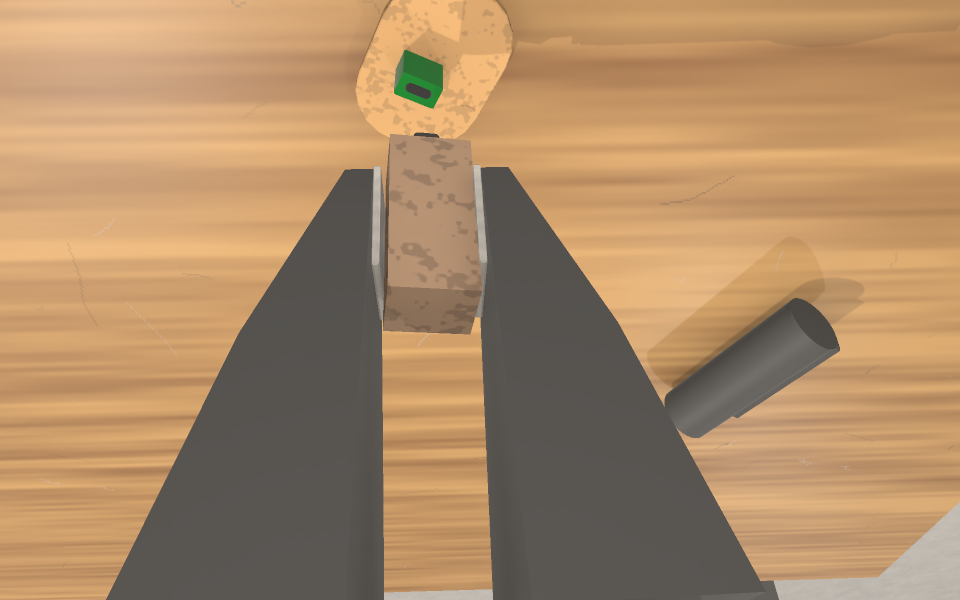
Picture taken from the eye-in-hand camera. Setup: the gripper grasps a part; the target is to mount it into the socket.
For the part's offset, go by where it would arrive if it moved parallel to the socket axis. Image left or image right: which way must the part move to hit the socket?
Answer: Image left
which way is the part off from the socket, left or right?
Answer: right
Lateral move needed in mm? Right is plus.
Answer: -1.5 mm
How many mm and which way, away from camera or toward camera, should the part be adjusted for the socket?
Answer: 2.4 mm toward the camera.
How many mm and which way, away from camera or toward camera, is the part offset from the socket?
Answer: 2.4 mm away from the camera.
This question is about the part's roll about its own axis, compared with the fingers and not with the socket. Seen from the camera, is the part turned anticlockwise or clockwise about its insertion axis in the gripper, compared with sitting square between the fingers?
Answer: Clockwise
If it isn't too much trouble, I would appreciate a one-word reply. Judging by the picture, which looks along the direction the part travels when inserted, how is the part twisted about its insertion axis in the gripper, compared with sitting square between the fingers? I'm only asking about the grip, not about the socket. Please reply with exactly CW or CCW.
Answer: CW
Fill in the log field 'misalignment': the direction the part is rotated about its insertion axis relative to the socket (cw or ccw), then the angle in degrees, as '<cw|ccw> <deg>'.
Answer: ccw 17
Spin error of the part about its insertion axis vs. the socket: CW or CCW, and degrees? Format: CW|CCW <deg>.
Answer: CCW 17
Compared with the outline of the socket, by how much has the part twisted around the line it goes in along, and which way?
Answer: Anticlockwise, 17°.
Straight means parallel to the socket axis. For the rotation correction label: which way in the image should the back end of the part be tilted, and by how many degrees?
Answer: Left, 2°
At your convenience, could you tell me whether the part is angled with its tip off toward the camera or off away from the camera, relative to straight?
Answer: Toward
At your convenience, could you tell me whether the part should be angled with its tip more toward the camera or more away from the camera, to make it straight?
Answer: Away
